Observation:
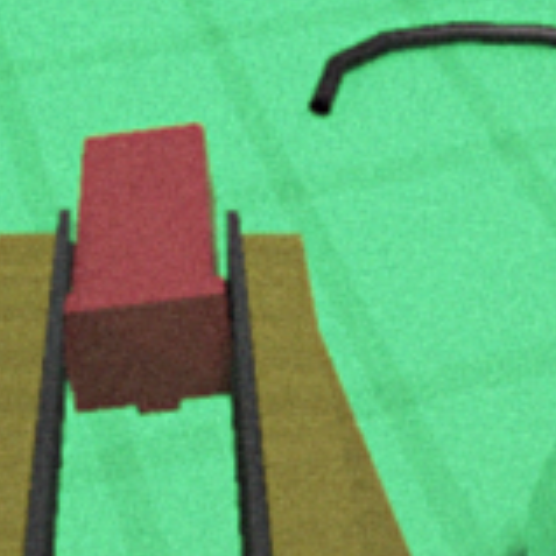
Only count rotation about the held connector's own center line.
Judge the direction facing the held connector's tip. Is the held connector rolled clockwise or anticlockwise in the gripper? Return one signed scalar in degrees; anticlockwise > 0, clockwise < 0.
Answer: -9
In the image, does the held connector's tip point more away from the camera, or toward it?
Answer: Away
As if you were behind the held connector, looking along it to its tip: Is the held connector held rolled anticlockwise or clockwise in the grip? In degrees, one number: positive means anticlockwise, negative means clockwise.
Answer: 9
